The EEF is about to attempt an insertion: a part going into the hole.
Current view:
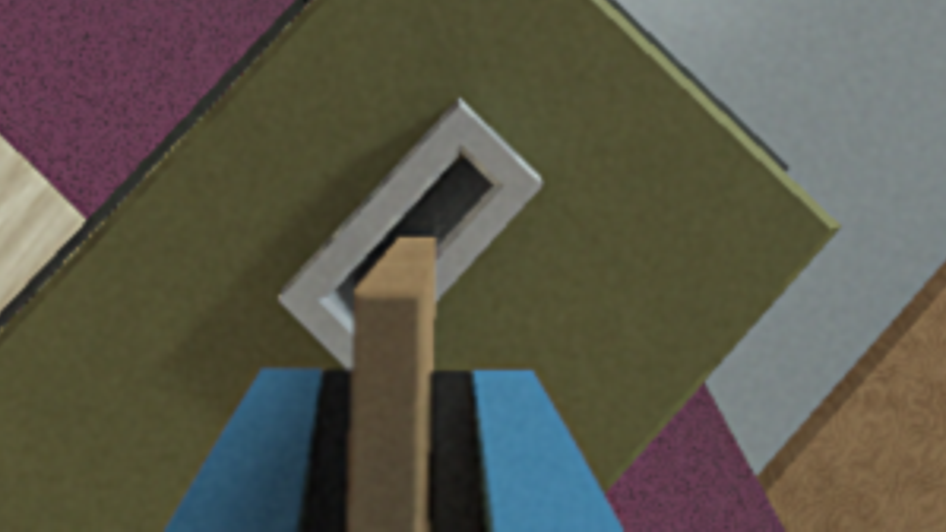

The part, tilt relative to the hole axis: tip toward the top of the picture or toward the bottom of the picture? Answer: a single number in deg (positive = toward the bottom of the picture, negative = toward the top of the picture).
+11
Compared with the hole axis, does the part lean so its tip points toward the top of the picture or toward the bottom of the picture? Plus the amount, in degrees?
11 deg down
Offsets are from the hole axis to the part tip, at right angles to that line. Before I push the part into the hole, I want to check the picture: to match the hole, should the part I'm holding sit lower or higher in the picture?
higher
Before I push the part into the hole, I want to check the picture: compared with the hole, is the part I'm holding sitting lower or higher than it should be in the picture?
lower
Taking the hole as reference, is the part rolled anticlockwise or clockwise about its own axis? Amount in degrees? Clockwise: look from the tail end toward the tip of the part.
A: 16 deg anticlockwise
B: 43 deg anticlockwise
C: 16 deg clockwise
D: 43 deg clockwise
B
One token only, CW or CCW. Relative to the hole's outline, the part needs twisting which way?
CW
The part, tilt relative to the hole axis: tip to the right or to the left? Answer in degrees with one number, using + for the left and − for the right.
-1
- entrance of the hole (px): (411, 242)
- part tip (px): (416, 343)
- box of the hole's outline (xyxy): [327, 153, 494, 332]
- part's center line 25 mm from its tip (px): (408, 382)
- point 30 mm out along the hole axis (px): (407, 349)
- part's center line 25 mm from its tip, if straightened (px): (414, 465)
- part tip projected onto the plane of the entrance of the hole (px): (416, 299)
